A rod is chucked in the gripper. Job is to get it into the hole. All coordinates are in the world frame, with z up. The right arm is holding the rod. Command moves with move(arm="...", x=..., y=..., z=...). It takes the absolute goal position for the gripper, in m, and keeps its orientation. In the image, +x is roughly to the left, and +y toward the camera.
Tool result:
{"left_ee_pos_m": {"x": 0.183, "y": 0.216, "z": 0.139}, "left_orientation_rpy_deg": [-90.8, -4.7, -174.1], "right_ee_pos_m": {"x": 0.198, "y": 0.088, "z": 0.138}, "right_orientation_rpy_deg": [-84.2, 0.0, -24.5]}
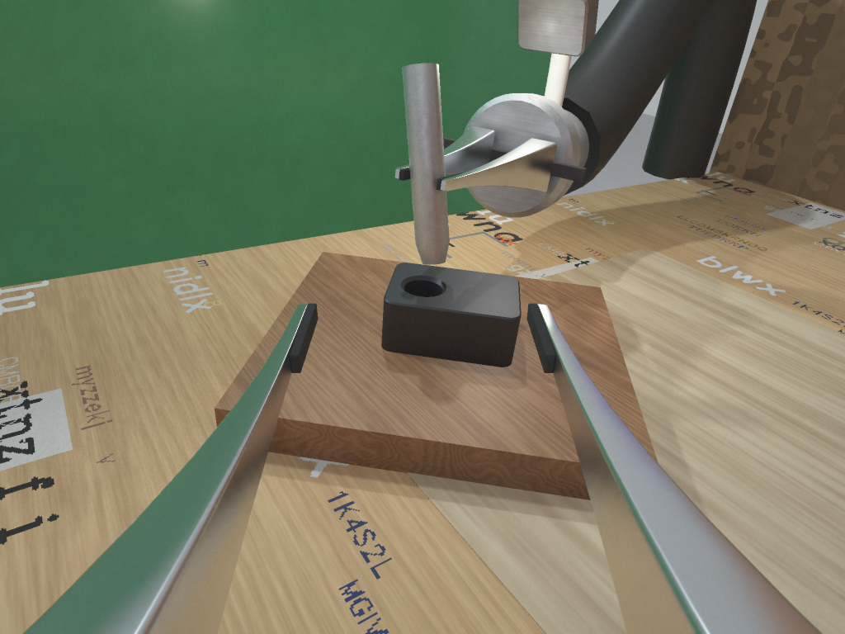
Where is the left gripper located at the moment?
{"x": 0.183, "y": 0.216, "z": 0.139}
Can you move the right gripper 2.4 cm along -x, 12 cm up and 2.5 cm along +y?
move(arm="right", x=0.174, y=0.113, z=0.258)
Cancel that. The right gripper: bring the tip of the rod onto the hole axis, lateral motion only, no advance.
move(arm="right", x=0.202, y=0.096, z=0.138)
